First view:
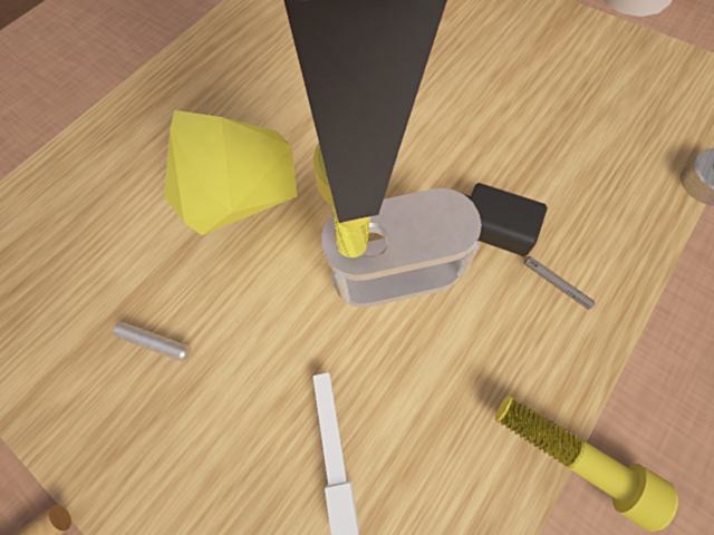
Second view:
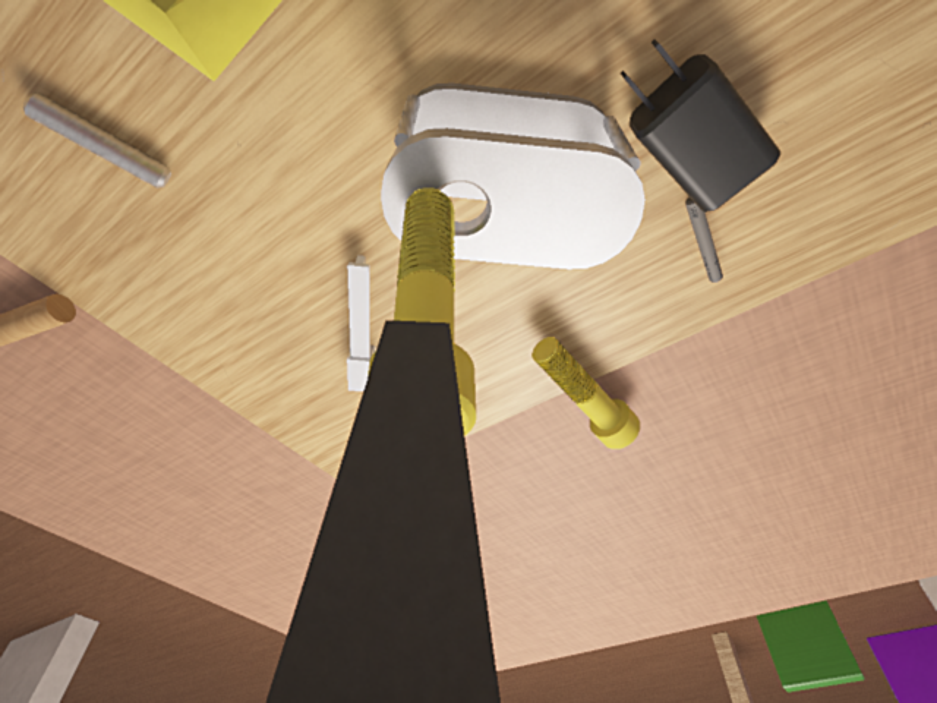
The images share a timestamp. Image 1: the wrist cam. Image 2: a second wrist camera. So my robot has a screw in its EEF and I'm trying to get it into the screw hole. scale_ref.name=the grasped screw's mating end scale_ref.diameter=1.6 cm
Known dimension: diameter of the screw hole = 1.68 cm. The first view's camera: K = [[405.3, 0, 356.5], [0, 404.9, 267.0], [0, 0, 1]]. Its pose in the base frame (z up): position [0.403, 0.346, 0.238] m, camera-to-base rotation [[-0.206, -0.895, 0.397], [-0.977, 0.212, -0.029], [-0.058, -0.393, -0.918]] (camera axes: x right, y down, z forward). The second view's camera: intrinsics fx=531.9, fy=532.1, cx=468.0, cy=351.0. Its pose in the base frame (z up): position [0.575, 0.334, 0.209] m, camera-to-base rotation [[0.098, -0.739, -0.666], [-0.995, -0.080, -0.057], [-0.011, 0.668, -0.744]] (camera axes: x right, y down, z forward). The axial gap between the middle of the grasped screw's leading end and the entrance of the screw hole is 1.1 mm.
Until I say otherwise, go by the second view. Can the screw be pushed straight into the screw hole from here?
Not yet. Swing the screw's rear end 3° left and 7° to the near side, pivoting on its leading end. Shift the screw 10 mm right. Then push it straight in.
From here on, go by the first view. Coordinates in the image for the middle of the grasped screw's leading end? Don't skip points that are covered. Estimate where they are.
(352, 243)
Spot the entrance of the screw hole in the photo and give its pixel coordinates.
(370, 239)
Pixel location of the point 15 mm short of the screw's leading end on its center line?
(352, 232)
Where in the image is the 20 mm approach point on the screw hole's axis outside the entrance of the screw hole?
(369, 220)
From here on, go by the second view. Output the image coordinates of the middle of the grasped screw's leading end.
(429, 208)
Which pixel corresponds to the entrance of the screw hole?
(461, 209)
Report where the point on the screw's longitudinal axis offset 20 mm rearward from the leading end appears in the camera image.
(427, 248)
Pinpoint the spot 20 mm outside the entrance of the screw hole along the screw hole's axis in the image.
(459, 242)
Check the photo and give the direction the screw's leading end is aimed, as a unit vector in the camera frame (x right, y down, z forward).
[-0.02, -0.76, 0.65]
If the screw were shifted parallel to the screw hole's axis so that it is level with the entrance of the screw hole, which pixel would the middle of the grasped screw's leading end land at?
(429, 207)
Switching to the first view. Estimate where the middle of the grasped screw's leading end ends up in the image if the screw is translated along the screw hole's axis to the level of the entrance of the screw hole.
(352, 244)
